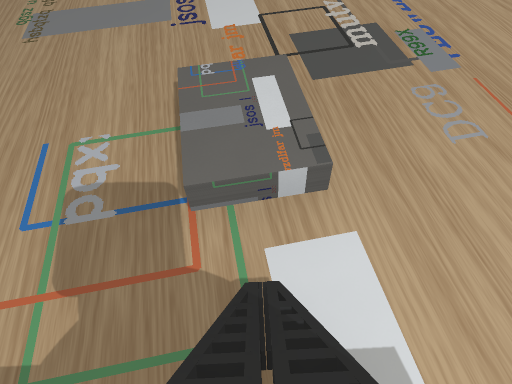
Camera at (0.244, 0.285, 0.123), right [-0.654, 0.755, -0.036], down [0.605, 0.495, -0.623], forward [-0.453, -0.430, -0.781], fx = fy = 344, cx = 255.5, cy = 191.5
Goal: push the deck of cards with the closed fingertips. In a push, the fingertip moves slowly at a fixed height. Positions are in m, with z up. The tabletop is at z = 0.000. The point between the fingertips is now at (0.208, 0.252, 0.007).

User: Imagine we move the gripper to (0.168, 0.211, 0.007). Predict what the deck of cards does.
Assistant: It slides along with almost no turn.

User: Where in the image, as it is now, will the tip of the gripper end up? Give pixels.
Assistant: (252, 169)

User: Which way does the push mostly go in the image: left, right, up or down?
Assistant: up

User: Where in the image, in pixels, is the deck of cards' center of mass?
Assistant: (244, 122)

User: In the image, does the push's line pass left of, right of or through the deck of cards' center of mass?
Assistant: Through it
